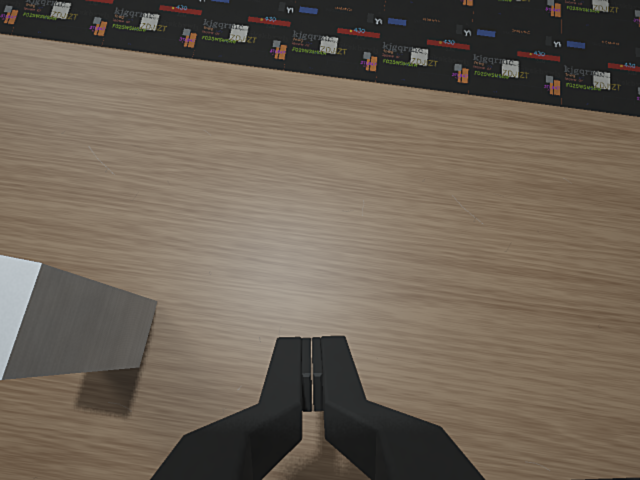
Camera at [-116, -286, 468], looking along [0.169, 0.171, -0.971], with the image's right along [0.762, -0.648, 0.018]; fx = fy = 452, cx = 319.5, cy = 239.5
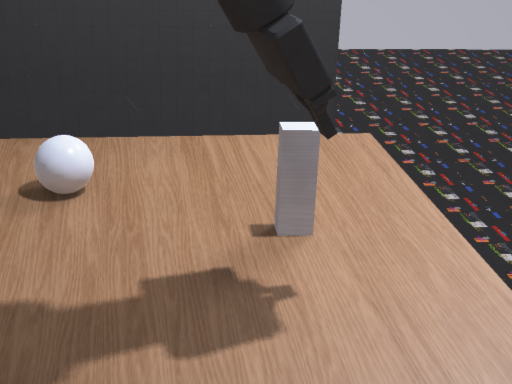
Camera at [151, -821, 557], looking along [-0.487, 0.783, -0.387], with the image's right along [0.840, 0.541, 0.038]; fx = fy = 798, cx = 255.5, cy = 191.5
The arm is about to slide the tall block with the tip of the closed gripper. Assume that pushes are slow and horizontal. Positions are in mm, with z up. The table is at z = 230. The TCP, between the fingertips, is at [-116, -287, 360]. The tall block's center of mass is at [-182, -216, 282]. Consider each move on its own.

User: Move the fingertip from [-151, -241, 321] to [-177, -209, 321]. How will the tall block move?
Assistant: It starts to tip over.

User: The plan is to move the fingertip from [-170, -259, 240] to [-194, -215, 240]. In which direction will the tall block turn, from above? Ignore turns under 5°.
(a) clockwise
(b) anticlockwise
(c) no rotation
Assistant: a

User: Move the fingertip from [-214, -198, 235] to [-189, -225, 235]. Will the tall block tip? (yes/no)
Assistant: no
